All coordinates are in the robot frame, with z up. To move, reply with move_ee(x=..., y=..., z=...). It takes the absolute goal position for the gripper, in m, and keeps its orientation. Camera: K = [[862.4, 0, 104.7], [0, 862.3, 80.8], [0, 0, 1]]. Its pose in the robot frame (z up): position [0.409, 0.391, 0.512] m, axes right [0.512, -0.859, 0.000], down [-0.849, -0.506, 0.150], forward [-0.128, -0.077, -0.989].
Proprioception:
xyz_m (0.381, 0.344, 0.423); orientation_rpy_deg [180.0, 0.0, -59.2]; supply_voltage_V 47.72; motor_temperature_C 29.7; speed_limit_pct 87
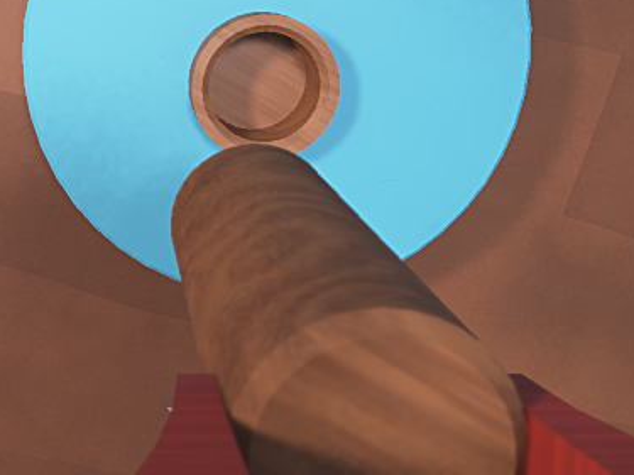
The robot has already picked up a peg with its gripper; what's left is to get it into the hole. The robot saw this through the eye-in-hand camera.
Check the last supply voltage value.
47.72 V
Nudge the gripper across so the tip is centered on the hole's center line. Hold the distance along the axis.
move_ee(x=0.400, y=0.335, z=0.423)
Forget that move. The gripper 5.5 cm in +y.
move_ee(x=0.381, y=0.399, z=0.423)
